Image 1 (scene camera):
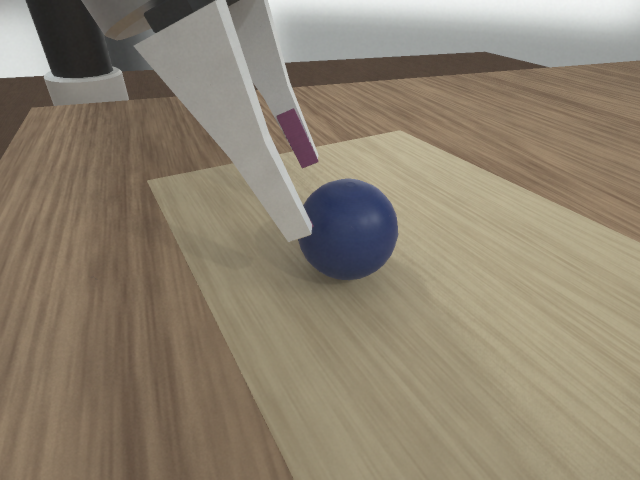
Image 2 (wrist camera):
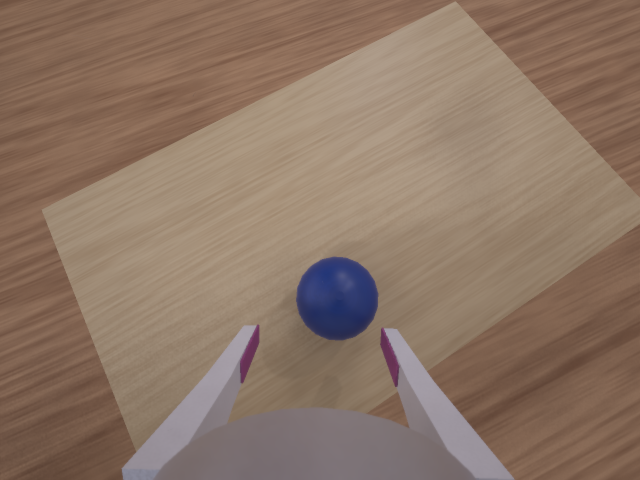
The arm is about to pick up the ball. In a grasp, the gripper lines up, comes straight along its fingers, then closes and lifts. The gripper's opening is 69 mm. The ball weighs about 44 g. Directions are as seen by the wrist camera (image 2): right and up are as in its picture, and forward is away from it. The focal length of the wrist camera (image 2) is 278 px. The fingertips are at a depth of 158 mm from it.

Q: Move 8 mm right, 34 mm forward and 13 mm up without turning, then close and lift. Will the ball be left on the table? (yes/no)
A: no

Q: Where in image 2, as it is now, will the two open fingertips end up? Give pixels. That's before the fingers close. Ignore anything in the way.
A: (282, 298) and (382, 300)

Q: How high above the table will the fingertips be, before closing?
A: 11 mm
